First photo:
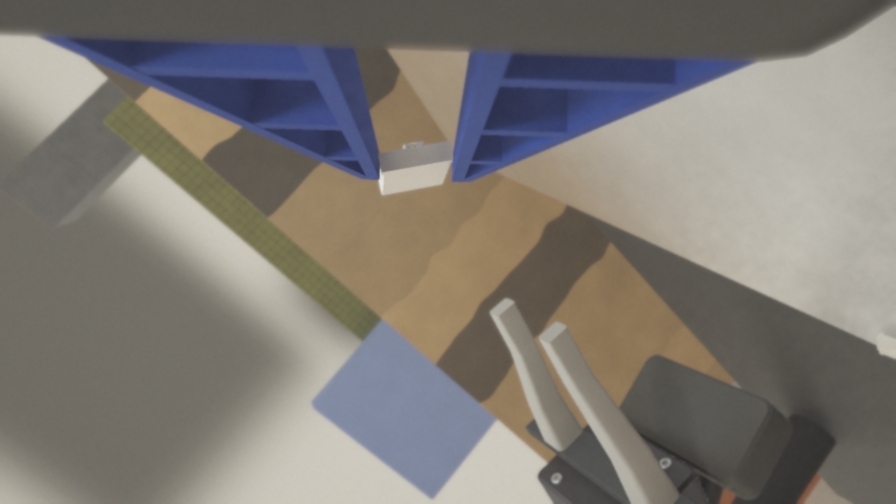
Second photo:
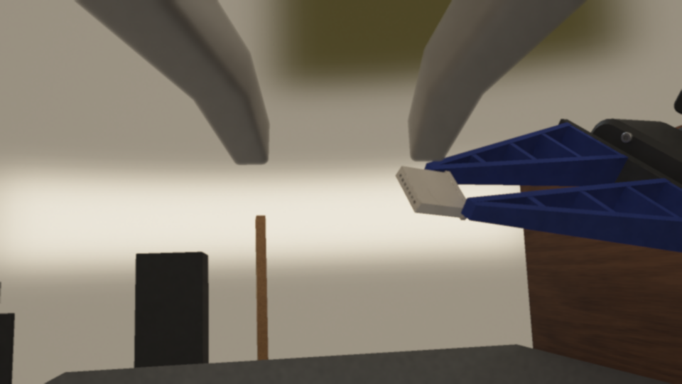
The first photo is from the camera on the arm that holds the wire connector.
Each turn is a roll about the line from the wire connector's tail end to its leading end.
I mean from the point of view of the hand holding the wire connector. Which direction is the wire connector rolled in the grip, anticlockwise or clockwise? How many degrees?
14° anticlockwise
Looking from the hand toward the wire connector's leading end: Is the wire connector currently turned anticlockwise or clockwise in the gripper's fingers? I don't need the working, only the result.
Anticlockwise
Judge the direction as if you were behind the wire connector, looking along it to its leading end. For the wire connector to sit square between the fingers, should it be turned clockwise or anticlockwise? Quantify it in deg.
14° clockwise
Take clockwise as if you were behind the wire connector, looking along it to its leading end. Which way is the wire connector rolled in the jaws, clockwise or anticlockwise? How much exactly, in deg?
14° anticlockwise
